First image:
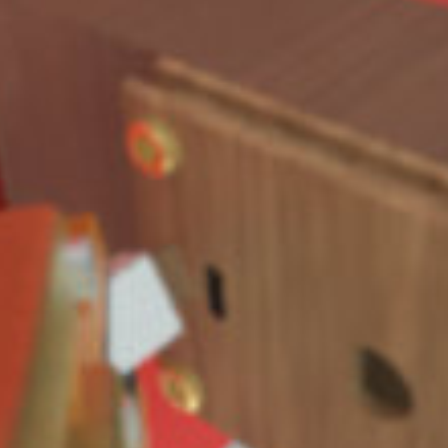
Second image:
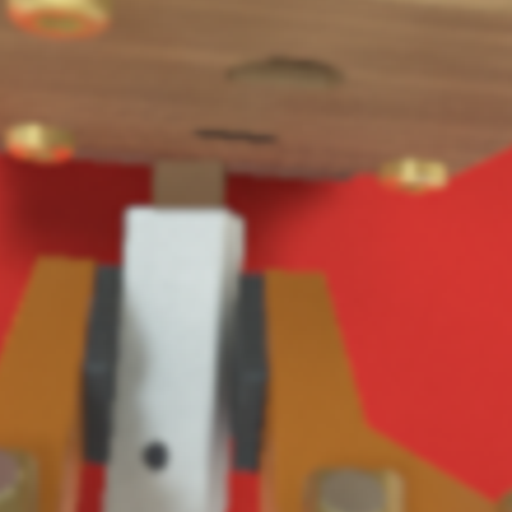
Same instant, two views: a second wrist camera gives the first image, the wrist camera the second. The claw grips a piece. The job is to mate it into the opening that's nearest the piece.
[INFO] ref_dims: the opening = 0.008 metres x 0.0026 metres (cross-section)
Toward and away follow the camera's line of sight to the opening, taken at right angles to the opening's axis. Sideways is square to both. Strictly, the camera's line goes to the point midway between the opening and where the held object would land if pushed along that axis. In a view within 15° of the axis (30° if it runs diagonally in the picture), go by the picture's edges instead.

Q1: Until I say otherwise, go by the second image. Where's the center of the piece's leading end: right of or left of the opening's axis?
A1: Left

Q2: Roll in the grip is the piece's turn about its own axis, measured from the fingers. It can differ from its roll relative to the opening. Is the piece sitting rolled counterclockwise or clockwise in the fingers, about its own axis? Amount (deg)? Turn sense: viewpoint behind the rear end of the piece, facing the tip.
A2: Counterclockwise, 21°

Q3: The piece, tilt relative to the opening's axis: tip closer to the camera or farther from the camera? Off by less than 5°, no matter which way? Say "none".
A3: none

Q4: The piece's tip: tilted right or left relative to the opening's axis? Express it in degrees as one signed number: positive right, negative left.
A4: 1

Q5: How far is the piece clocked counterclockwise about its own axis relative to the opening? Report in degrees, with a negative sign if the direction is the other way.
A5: 28

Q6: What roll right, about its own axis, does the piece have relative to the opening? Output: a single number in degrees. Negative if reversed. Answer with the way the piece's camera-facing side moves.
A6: -28

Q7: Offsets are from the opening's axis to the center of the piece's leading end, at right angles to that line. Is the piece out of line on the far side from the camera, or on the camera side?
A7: On the far side from the camera, 2.0 mm.
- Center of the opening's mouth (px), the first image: x=215, y=293
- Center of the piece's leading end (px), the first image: x=182, y=268
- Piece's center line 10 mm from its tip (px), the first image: x=118, y=314
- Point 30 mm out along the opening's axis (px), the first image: x=15, y=445
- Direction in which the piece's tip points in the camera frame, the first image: [0.76, -0.46, 0.46]
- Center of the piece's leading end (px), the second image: x=190, y=161
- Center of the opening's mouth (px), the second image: x=235, y=136
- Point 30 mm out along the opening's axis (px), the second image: x=218, y=464
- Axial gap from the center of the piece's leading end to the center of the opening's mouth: 2.3 mm
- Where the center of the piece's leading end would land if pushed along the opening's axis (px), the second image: x=192, y=138
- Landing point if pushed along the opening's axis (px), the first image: x=196, y=258
